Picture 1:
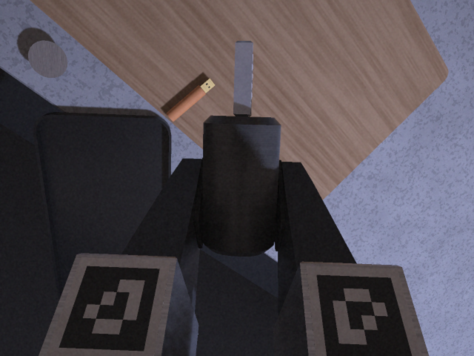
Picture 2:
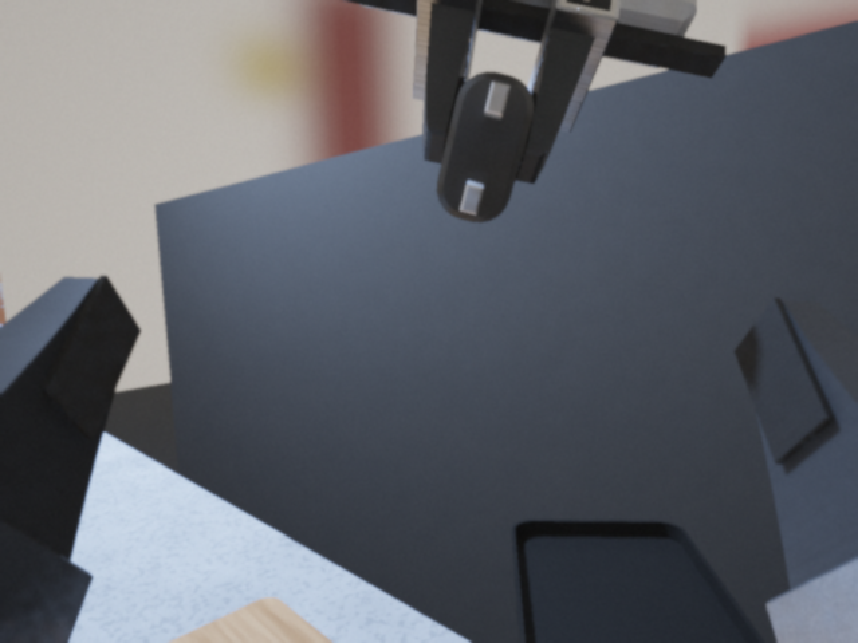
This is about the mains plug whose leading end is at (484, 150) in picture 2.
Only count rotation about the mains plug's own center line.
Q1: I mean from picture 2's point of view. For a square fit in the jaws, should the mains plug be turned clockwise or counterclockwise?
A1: Counterclockwise
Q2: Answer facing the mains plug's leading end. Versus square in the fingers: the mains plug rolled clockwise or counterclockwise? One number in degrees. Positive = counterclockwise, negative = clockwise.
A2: -2
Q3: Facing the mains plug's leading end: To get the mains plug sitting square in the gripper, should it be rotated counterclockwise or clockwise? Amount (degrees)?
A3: Counterclockwise, 2°
